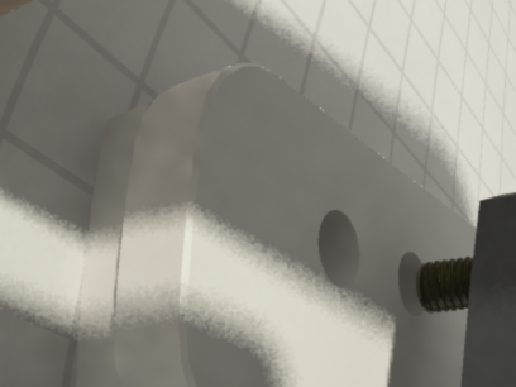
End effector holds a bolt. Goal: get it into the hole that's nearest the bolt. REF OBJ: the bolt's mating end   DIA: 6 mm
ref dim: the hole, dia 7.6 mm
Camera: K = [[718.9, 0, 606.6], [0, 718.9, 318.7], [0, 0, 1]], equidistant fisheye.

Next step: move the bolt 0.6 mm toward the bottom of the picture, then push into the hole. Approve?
Not yet. That move goes the wrong way. Shift the bolt 0.6 mm toward the top of the picture. Then guide it straight in.
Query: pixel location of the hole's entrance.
(413, 283)
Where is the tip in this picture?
(426, 288)
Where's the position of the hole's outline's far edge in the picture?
(426, 282)
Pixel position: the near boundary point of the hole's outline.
(398, 285)
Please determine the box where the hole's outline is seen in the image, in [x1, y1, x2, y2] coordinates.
[398, 251, 427, 316]
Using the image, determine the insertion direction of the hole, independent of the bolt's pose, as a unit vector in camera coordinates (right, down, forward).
[-0.98, 0.09, 0.19]
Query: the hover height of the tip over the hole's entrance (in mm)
1.5
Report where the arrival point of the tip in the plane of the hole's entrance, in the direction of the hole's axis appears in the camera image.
(414, 289)
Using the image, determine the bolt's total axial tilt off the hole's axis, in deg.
0.0
